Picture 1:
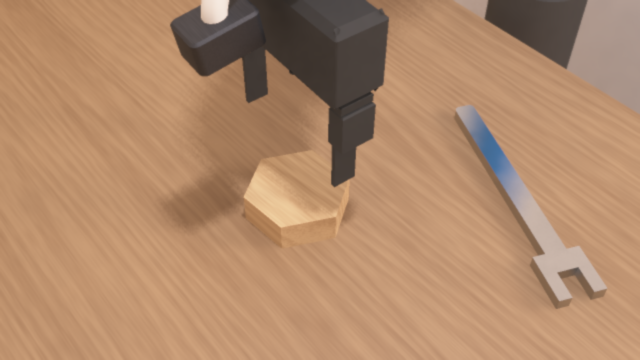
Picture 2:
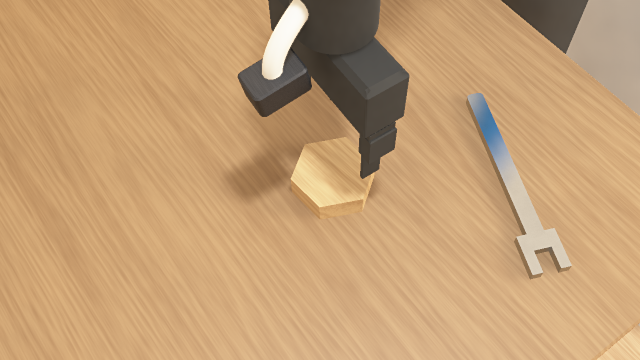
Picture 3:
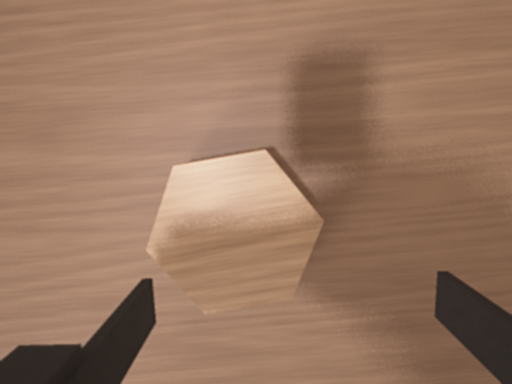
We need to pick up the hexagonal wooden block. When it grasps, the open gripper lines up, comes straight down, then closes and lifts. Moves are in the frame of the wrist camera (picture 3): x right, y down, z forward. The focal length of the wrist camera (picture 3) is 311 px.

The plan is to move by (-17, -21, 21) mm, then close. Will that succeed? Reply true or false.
true
